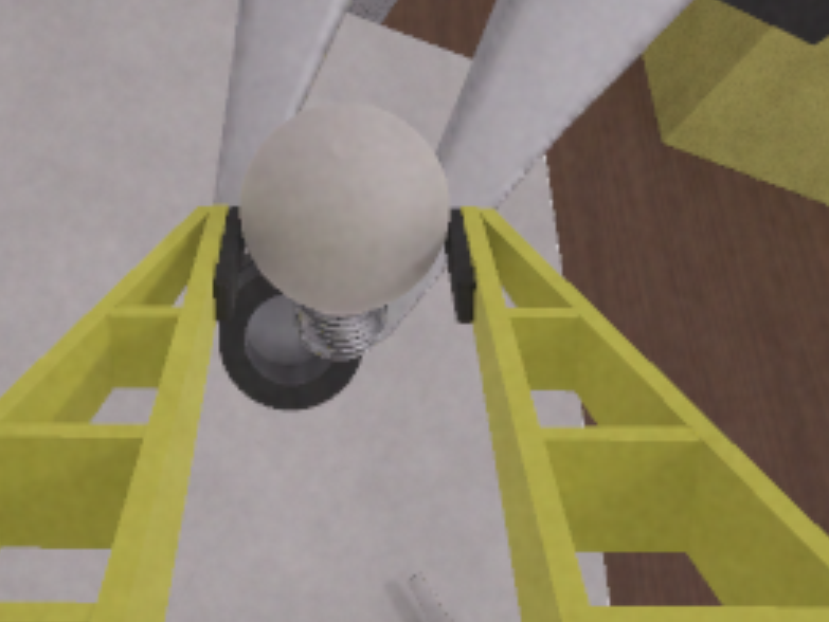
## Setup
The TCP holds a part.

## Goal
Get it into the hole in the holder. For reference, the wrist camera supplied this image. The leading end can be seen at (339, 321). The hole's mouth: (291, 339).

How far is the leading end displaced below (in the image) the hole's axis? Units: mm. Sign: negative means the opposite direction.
-4.8

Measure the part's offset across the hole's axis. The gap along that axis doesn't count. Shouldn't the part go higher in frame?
No

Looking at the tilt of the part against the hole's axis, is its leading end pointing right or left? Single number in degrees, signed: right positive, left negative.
2

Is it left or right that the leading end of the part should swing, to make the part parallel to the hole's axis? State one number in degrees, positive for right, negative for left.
-2

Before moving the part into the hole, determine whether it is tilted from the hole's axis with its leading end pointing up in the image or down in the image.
down

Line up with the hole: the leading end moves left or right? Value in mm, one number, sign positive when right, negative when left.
-5.8

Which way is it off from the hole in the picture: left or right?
Right

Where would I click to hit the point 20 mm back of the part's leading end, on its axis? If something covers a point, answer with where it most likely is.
(343, 238)

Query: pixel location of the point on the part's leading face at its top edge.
(338, 282)

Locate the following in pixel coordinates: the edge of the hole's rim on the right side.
(338, 338)

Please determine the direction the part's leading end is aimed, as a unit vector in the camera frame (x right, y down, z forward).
[-0.02, 0.55, 0.83]

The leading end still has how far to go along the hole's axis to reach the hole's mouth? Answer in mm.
Can't tell exactly from nearly end-on: probably 7 to 27 mm. A side view would settle it.

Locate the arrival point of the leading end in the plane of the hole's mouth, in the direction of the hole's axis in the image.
(333, 304)

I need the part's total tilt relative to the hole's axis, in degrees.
41°
